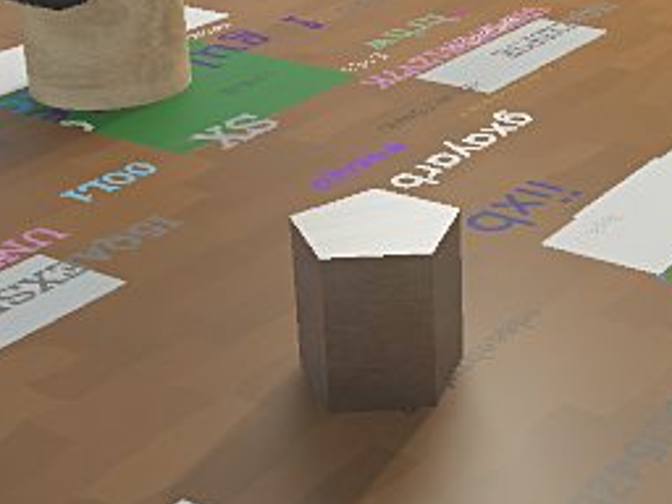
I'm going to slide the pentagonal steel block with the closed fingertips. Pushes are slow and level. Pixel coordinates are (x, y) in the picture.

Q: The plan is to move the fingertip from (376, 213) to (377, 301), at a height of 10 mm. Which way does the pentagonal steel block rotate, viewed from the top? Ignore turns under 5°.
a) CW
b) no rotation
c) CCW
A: b
